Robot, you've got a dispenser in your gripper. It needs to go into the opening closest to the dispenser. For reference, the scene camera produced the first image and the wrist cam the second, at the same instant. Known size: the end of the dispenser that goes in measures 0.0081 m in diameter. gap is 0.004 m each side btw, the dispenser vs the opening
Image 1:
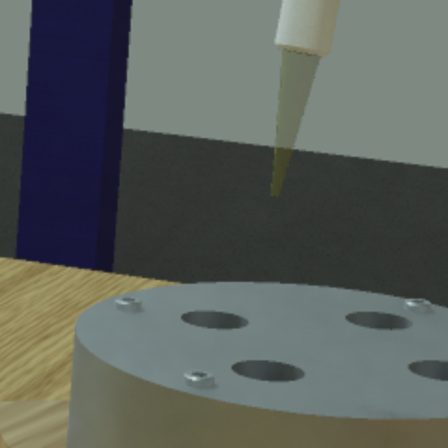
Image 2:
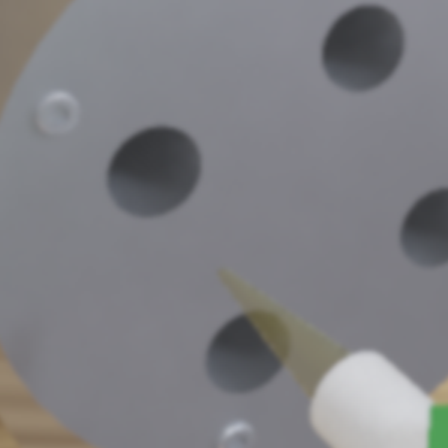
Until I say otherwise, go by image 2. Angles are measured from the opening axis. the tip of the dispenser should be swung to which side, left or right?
right
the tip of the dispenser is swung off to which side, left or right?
left
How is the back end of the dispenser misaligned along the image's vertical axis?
Tilted down
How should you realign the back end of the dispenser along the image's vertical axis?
Tilt it up
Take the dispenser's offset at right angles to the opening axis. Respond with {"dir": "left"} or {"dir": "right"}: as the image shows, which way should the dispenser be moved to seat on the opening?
{"dir": "right"}
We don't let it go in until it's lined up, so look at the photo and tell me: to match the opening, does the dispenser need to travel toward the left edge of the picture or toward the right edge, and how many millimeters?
Toward the right edge, 2.6 mm
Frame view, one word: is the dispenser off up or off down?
up
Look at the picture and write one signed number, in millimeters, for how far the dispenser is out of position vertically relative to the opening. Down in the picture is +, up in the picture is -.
-1.8 mm
